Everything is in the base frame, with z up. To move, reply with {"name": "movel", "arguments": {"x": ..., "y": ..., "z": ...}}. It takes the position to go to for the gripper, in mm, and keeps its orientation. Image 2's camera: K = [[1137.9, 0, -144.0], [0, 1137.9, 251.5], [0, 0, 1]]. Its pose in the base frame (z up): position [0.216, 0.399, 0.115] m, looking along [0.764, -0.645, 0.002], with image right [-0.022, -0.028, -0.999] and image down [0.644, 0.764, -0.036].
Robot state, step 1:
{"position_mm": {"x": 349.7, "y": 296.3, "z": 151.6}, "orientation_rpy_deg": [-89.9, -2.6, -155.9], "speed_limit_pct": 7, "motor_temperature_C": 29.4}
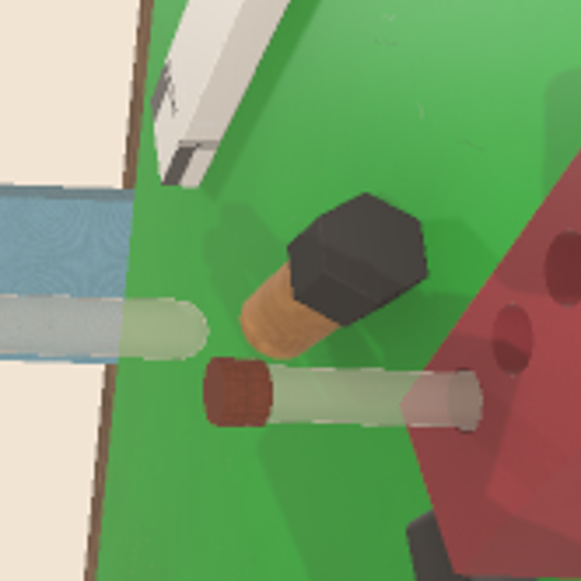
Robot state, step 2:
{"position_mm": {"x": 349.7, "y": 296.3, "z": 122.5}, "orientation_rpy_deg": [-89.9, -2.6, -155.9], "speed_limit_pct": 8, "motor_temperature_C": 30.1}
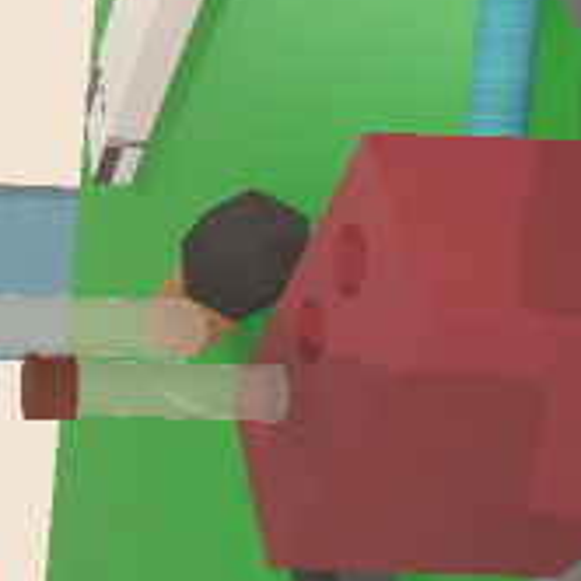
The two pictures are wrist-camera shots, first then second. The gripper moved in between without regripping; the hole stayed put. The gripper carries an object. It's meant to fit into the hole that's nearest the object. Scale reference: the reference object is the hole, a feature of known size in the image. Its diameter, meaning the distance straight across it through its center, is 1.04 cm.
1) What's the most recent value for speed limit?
8%
